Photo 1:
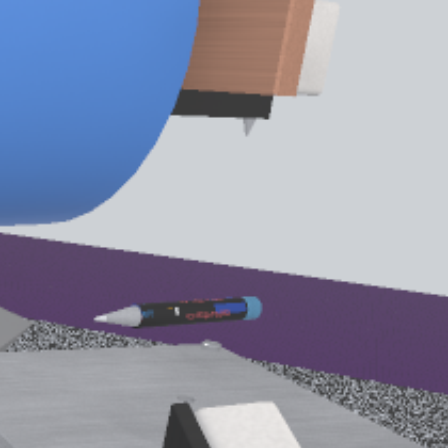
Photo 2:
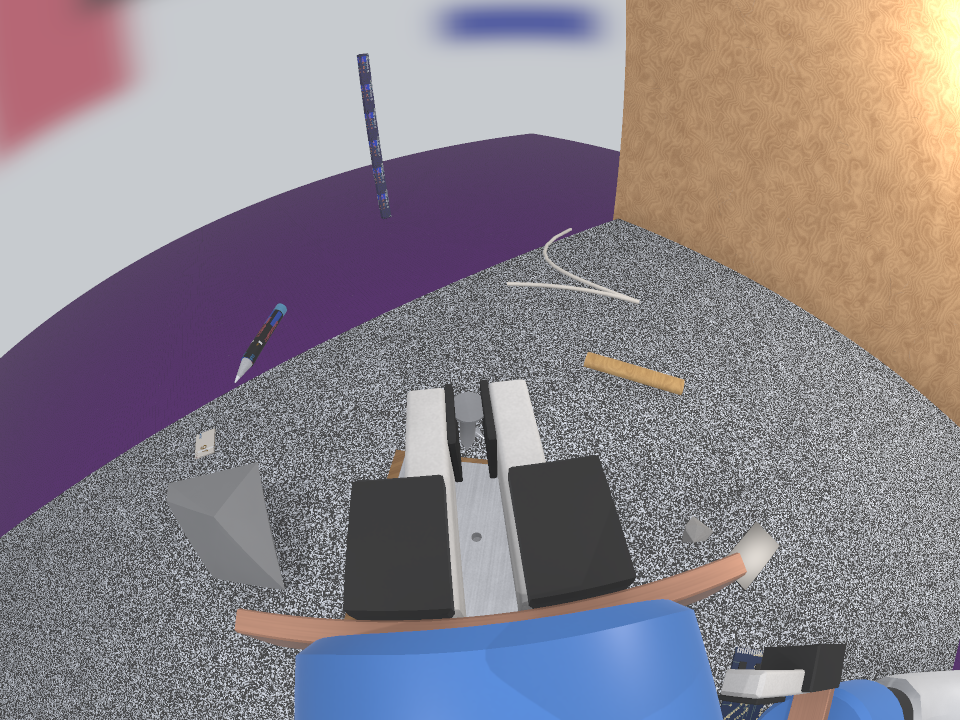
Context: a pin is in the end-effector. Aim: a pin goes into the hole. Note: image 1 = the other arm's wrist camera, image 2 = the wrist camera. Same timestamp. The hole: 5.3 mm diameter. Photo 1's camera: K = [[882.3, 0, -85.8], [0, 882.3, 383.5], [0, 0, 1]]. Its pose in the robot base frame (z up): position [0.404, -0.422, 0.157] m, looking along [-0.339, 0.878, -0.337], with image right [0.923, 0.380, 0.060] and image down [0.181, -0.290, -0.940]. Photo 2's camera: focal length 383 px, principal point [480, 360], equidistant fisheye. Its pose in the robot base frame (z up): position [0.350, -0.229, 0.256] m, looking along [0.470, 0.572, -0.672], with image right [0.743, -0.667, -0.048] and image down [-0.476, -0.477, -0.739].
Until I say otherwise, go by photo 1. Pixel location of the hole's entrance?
[186, 398]
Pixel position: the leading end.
[246, 135]
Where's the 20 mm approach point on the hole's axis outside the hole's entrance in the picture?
[197, 332]
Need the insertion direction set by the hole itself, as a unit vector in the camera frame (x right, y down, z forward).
[-0.06, 0.94, 0.34]
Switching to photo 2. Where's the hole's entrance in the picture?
[476, 537]
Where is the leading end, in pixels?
[467, 449]
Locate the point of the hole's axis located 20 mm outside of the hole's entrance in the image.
[474, 521]
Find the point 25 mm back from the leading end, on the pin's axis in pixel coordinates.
[468, 409]
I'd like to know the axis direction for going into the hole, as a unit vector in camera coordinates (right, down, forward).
[0.05, 0.74, 0.67]
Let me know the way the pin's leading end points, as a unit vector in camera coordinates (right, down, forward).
[-0.04, 0.66, 0.75]
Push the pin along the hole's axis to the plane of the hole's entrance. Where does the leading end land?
[478, 529]
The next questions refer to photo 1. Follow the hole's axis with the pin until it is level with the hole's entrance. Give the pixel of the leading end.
[199, 398]
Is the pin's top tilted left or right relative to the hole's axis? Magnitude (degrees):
Unclear from this view: probably between 27° left and 4° right. I'd look again from closer, or from another side.
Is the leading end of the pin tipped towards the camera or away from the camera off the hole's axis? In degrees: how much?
Unclear from this view: probably between 4° away and 36° away. A closer look or another angle would help.
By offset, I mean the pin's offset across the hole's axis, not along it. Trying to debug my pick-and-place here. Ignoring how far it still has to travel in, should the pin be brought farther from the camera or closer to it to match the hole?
Closer
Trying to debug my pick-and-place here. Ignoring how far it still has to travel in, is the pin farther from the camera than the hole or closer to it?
Farther
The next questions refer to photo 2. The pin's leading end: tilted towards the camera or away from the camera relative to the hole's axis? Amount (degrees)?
away, 7°
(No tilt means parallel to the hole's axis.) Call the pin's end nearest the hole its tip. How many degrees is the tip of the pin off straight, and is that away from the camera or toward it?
7°, away from the camera
